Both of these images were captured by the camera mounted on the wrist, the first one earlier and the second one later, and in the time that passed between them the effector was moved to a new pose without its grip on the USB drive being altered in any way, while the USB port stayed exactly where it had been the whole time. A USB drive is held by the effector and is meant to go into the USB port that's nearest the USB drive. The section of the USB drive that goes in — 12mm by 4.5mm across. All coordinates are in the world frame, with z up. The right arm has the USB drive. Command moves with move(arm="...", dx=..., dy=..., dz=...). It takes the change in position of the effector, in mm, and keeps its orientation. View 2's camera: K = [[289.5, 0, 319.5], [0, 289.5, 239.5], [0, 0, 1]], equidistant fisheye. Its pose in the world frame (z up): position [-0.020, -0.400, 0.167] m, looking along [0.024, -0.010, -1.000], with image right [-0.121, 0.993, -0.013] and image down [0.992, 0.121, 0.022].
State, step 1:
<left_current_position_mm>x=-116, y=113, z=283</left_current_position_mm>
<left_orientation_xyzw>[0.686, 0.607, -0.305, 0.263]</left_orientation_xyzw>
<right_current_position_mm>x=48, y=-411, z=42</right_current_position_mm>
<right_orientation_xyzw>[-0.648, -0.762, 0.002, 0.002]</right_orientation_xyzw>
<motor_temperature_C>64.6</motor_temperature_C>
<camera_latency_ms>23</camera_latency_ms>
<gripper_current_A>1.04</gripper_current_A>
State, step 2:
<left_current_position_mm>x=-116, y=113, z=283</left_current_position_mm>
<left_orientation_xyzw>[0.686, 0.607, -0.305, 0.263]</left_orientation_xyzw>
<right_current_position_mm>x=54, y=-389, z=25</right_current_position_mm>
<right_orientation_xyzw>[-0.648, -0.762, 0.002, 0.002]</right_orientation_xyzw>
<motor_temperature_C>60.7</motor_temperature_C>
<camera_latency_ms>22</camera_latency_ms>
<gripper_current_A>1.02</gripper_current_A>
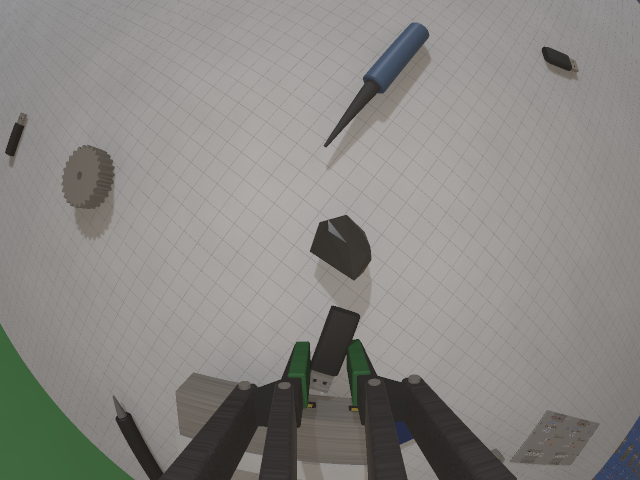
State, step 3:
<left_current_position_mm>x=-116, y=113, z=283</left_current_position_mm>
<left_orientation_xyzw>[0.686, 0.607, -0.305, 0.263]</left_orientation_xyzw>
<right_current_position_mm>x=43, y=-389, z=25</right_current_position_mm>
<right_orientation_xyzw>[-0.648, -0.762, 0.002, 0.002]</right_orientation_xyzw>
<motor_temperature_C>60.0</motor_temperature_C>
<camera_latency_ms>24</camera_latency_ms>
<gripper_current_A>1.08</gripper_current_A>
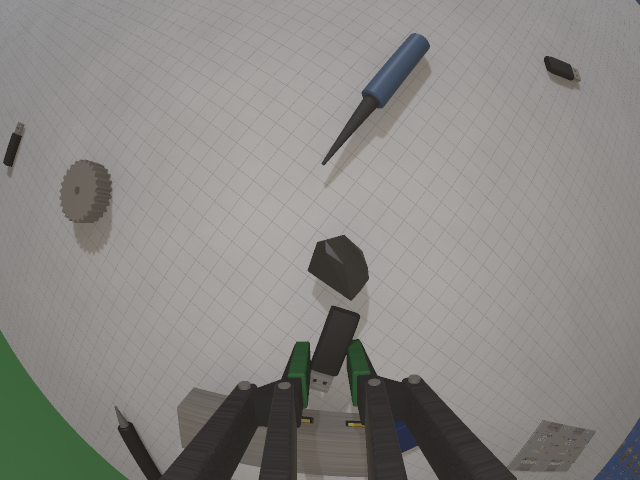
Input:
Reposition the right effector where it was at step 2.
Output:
move(arm="right", dx=11, dy=0, dz=0)
